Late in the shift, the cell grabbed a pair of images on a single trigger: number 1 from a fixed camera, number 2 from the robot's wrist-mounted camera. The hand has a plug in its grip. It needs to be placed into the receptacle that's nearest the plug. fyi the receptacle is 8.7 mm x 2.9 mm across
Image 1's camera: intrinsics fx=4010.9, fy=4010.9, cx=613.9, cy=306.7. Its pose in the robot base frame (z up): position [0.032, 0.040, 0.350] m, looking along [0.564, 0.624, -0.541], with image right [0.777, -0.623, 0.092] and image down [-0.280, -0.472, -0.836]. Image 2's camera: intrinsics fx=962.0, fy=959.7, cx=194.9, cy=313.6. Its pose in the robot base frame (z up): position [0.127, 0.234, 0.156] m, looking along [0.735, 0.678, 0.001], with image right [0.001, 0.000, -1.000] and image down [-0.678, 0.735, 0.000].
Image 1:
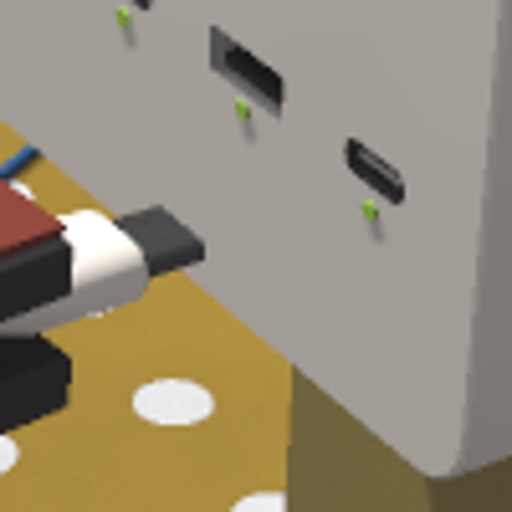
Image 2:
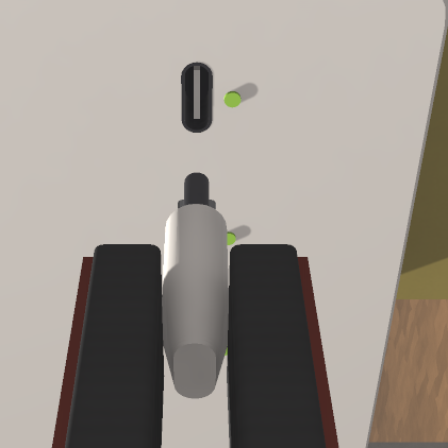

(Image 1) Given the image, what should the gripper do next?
It's lined up and straight, so push it straight in.
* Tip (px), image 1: (181, 232)
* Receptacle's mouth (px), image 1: (374, 171)
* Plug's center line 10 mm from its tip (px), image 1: (87, 262)
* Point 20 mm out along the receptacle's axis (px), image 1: (194, 229)
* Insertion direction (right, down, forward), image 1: [0.78, -0.28, 0.56]
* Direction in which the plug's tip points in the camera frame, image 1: [0.77, -0.28, 0.57]
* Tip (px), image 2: (196, 204)
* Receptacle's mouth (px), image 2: (196, 98)
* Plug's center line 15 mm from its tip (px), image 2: (195, 300)
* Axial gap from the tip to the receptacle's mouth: 21.4 mm
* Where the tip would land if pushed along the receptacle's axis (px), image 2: (196, 98)
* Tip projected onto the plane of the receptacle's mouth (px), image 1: (374, 171)
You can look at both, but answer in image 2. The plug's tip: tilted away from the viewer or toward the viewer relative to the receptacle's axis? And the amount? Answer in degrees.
0 degrees
